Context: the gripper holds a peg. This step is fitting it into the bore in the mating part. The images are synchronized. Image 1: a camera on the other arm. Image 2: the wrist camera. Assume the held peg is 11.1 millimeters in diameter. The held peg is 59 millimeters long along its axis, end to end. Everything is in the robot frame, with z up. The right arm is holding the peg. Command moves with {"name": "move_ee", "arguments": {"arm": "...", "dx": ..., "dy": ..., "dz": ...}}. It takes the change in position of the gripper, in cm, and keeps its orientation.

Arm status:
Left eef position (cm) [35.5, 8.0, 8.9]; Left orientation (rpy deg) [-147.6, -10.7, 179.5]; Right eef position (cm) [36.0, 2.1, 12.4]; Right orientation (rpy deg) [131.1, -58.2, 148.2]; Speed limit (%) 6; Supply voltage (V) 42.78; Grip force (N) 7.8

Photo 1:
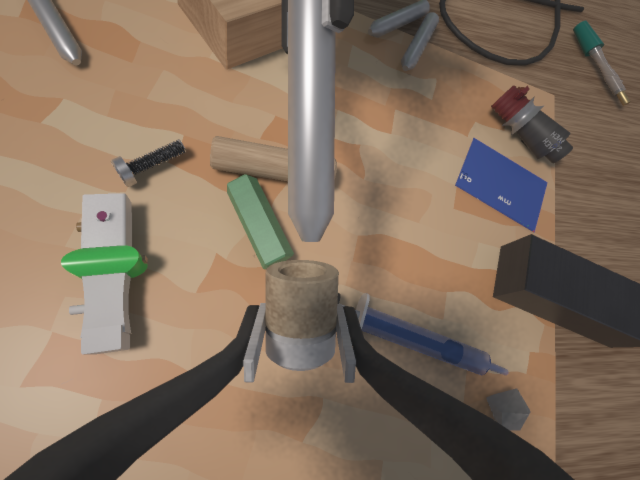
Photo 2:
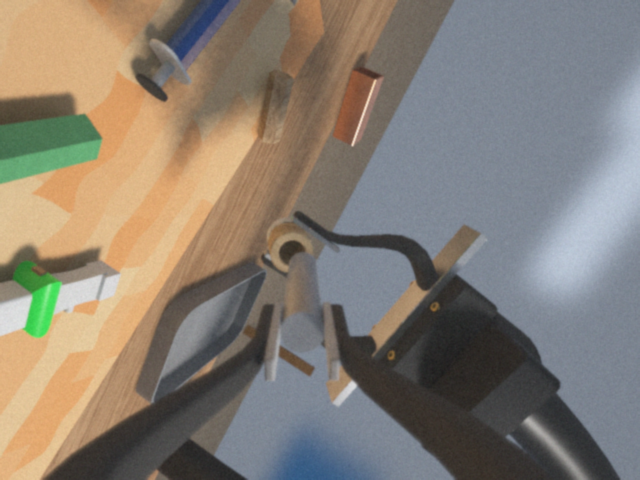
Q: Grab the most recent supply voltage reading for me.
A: 42.78 V

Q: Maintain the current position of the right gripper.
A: {"name": "move_ee", "arguments": {"arm": "right", "dx": 0.0, "dy": 0.0, "dz": 0.0}}
